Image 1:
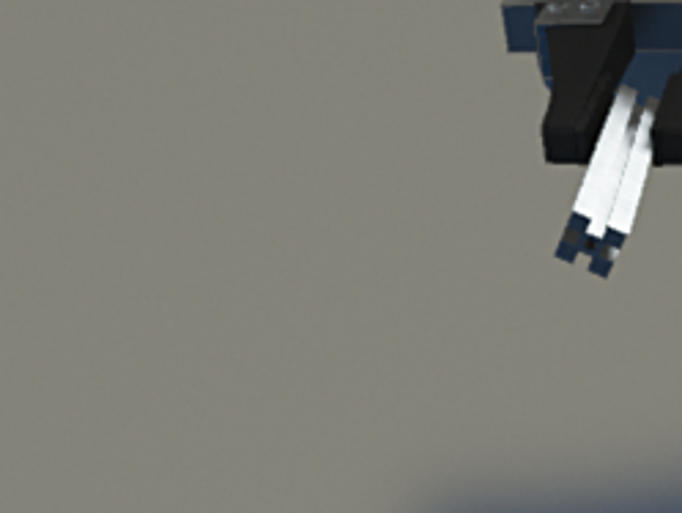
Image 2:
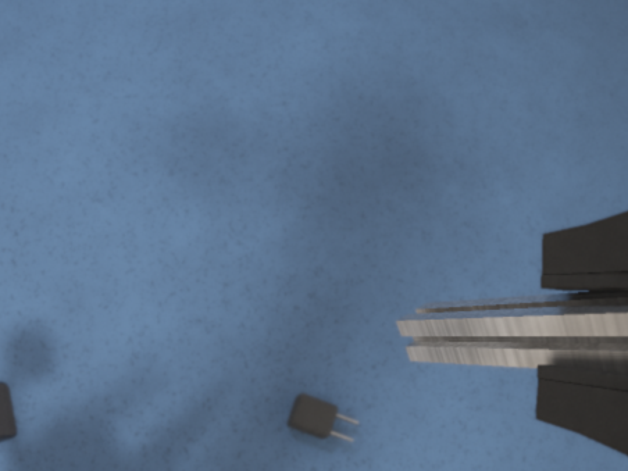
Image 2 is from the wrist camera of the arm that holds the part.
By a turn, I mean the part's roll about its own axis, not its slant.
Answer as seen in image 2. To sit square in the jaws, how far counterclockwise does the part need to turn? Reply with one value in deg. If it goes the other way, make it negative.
-26
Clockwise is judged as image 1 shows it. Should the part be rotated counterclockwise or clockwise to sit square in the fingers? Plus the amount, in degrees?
26° counterclockwise
